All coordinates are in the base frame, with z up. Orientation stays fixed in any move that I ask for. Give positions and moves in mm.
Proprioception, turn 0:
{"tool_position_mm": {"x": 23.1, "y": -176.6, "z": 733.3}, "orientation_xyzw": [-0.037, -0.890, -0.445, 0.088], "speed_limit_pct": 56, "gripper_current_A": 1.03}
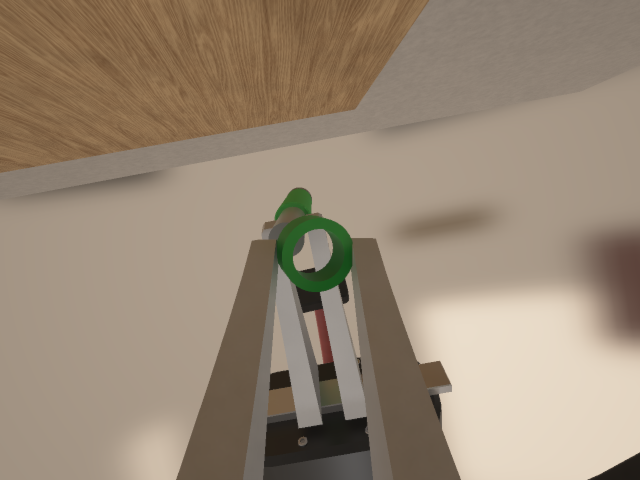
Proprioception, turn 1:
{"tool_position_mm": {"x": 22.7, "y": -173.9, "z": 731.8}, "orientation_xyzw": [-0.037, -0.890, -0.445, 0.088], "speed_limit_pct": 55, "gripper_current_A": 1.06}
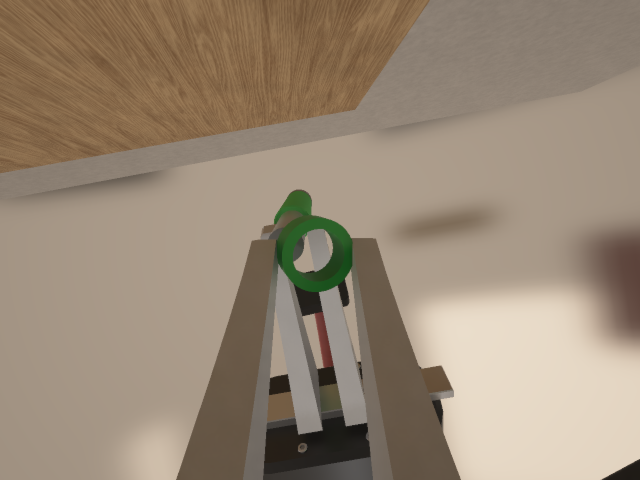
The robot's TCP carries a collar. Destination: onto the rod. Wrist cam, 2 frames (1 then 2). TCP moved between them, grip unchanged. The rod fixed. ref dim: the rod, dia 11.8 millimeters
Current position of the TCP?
{"x": 22.7, "y": -173.9, "z": 731.8}

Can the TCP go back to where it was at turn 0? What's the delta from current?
{"x": 0.4, "y": -2.7, "z": 1.5}
